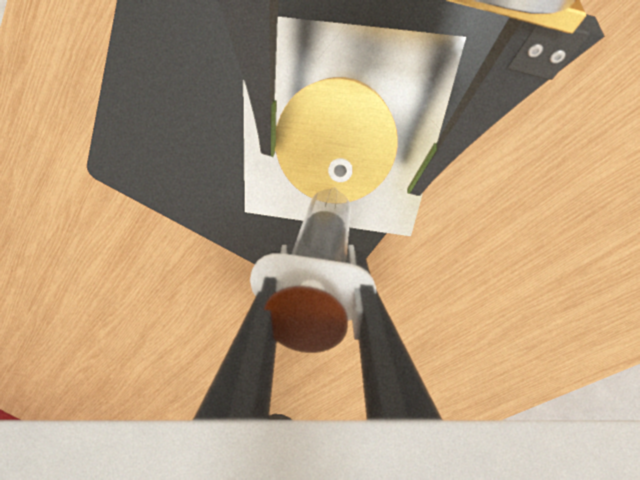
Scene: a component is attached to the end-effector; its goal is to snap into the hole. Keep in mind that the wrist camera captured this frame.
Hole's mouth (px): [340, 170]
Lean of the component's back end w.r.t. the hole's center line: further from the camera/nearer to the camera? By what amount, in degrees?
0.9° further
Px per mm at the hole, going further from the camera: 1.6
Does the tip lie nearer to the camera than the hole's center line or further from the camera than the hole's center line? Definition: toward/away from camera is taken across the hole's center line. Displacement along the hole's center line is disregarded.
Further
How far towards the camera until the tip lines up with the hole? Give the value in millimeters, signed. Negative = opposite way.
4.7
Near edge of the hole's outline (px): [341, 164]
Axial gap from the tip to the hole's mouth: 24.2 mm
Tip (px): [333, 191]
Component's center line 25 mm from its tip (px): [329, 209]
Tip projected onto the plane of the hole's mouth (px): [336, 177]
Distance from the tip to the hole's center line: 4.8 mm
